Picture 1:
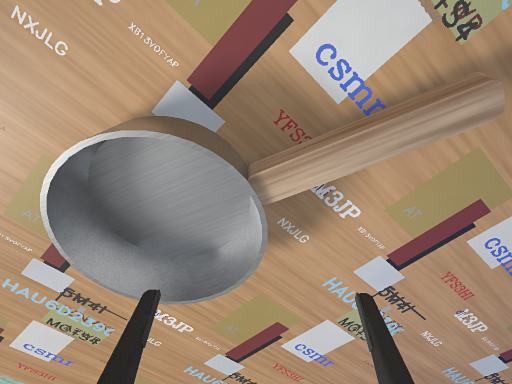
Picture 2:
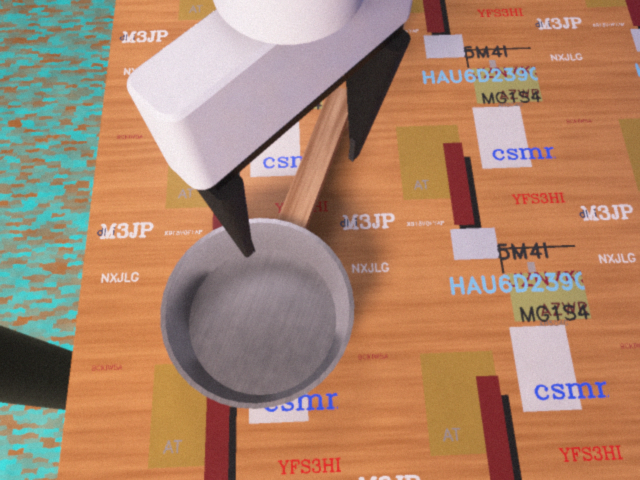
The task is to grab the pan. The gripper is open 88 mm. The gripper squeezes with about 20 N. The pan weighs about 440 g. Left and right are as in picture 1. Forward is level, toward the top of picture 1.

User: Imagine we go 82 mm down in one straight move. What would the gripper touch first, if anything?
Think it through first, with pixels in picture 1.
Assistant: Path of the gripper's tip: (257, 293) to (259, 192)
Height above the table: 97 mm to 16 mm
Nothing is in the way.
Answer: Nothing
